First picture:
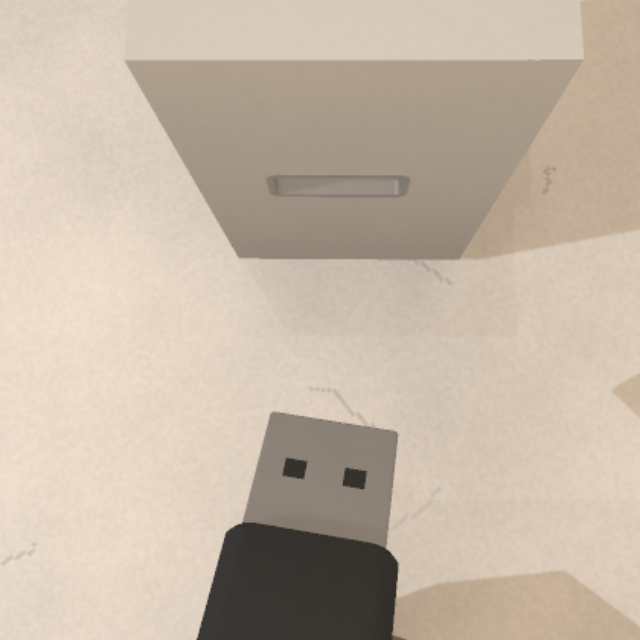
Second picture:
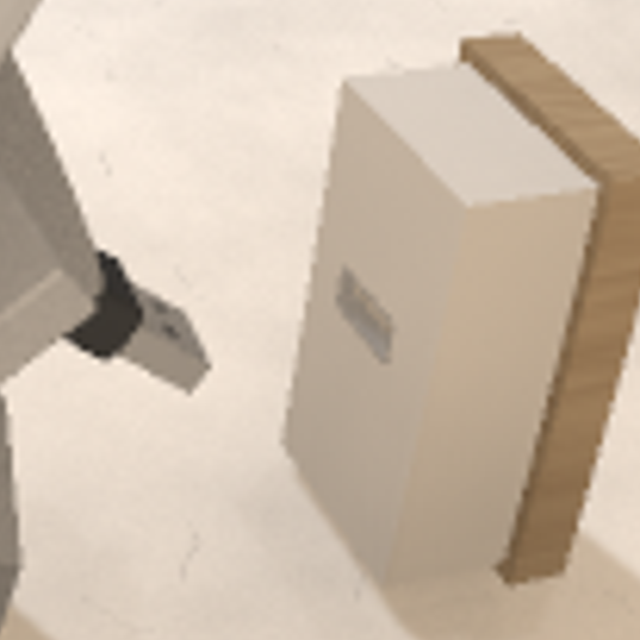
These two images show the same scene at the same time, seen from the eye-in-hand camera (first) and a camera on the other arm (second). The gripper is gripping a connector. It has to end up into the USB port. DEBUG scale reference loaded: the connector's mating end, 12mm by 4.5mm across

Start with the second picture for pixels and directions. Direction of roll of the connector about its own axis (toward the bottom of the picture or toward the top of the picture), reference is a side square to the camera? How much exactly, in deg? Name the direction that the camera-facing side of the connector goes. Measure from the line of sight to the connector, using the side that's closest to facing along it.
Unclear from this view: somewhere between 11 deg down and 40 deg down. A closer look or another angle would help.
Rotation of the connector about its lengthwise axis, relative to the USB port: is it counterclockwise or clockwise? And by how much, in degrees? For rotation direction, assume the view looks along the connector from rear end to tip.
1 deg clockwise
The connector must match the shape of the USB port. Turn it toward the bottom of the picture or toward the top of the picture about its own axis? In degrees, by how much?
1 deg up
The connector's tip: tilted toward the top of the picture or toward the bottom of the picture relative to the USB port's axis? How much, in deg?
31 deg down
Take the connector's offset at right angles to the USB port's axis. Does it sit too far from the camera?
Yes.
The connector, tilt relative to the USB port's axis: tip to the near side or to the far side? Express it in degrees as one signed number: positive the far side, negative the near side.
16
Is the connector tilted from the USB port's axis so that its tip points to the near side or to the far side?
Far side
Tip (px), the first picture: (333, 433)
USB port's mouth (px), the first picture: (337, 186)
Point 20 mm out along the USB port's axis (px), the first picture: (335, 389)
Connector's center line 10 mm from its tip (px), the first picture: (315, 531)
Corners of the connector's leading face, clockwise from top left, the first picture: (270, 409), (398, 430), (393, 456), (270, 436)
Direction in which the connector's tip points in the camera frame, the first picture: [0.16, -0.68, 0.71]
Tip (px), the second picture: (188, 353)
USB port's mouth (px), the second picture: (364, 314)
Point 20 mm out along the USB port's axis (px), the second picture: (220, 337)
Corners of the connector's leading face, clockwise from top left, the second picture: (186, 311), (213, 368), (189, 395), (163, 339)
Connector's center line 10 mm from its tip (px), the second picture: (125, 318)
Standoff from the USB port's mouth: 24.0 mm
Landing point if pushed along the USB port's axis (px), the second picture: (361, 324)
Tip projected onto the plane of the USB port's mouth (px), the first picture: (335, 191)
